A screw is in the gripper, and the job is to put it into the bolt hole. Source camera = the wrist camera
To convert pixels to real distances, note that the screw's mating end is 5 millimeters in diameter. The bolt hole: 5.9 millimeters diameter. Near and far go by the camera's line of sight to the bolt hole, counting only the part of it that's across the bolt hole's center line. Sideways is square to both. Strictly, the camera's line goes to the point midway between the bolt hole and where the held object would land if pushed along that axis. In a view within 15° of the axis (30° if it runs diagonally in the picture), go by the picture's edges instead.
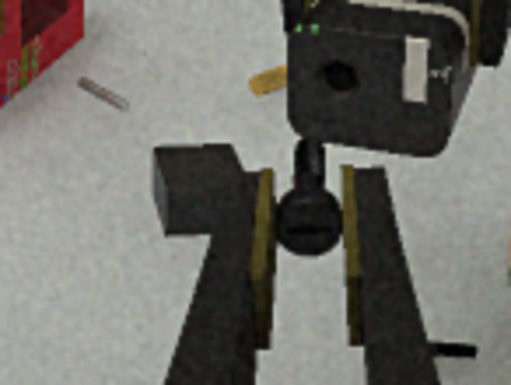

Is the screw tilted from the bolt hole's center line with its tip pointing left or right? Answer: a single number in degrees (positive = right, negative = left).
-13
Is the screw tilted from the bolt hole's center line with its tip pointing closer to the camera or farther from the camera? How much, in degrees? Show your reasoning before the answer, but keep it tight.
Tip at (309, 149)
20 mm back along its center line: (308, 210)
If it were straight, that would be at (267, 216)
The difference has a component of 23.5 px closer to the camera
At about 5.45 px/mm, that's 23.5 / 5.45 = 4.3 mm
Its rear end leans asin(4.3 / 20) = 12° that way, so its tip points farther from the camera
=> Farther, 12 deg
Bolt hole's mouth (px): (337, 80)
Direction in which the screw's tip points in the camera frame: [-0.04, -0.28, 0.96]
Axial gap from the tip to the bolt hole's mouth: 24.0 mm
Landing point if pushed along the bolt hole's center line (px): (350, 83)
